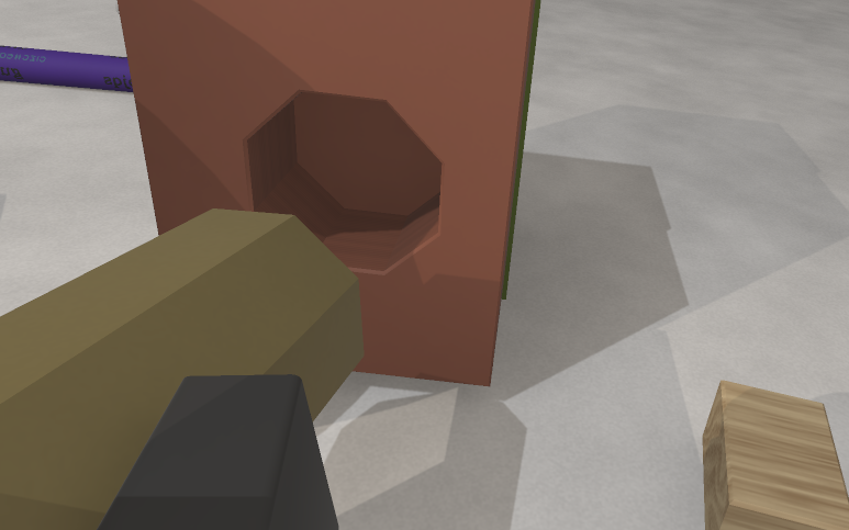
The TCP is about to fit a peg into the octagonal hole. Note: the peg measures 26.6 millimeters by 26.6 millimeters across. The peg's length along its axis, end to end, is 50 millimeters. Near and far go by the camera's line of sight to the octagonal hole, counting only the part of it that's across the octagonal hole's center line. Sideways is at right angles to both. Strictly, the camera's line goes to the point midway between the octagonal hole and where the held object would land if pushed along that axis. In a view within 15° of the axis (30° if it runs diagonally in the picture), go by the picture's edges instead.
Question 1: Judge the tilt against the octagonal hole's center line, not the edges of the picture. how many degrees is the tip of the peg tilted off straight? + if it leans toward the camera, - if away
-2°

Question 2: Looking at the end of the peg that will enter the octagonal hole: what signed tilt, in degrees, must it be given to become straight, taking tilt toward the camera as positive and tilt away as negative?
2°

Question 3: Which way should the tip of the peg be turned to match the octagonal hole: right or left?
Left

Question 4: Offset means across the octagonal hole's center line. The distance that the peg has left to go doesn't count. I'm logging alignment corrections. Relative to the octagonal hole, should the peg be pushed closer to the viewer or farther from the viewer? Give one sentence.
It should be pushed closer to the viewer.

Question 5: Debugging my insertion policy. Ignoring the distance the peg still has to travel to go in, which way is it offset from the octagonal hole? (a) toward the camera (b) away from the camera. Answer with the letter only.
b
